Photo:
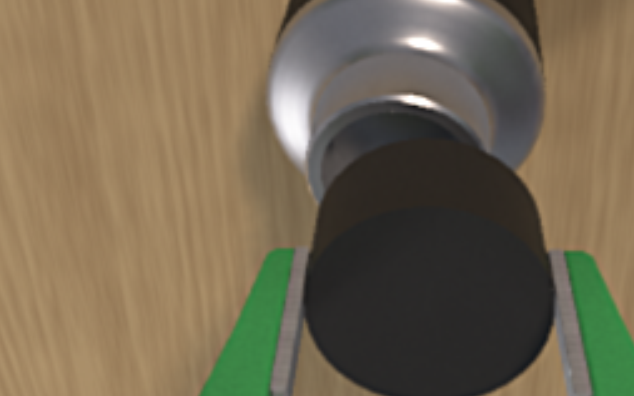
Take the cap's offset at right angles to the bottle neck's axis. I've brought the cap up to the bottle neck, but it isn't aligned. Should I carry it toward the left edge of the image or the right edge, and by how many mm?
The left edge, 6 mm
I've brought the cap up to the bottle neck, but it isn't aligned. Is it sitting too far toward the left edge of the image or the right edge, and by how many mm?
The right edge, 6 mm
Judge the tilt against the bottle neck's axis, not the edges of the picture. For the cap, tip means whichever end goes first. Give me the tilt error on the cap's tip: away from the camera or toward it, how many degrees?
Away from the camera, 5°
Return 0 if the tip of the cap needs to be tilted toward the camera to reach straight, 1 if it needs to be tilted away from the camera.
0
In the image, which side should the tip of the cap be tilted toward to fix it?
Right
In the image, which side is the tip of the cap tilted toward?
Left
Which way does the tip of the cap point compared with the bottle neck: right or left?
Left
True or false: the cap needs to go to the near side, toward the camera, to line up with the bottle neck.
True
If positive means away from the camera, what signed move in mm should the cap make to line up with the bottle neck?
-3 mm
